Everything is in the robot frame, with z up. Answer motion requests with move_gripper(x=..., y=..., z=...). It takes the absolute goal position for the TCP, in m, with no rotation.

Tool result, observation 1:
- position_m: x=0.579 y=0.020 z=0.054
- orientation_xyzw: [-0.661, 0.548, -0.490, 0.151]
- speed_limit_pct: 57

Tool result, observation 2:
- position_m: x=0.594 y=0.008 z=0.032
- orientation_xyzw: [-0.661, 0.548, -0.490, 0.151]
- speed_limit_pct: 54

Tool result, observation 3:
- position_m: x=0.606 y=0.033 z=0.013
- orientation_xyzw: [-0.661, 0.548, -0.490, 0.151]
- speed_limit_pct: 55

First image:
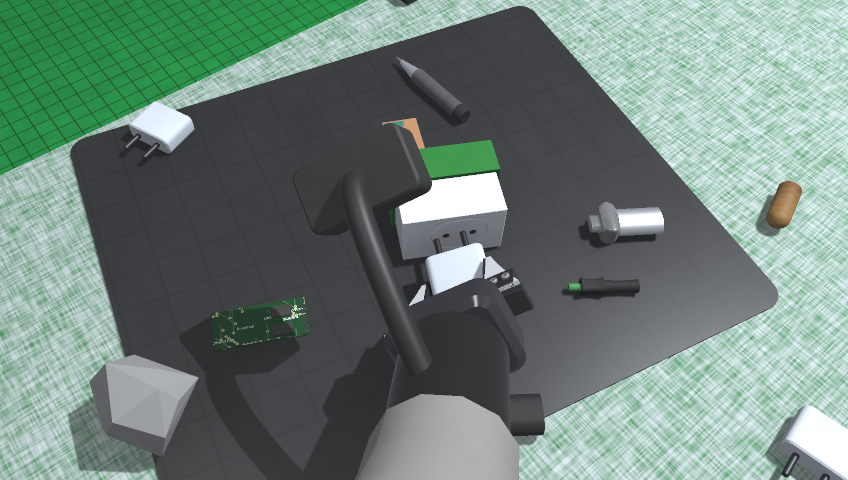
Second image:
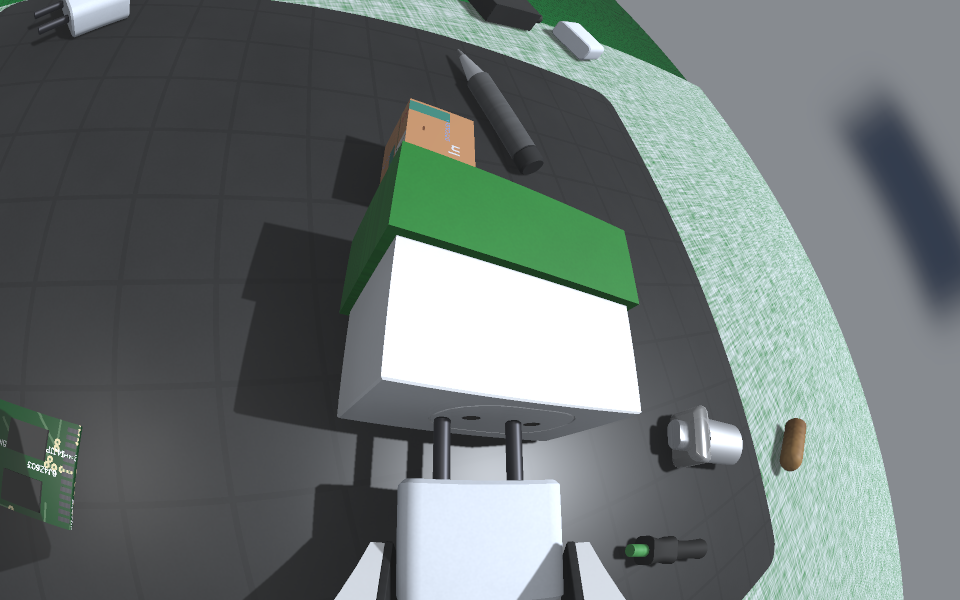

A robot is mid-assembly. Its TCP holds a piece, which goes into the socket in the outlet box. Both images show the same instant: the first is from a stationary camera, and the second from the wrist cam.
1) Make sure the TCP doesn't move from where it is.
move_gripper(x=0.606, y=0.033, z=0.013)
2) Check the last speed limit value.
55%
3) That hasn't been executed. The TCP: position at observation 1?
x=0.579 y=0.020 z=0.054
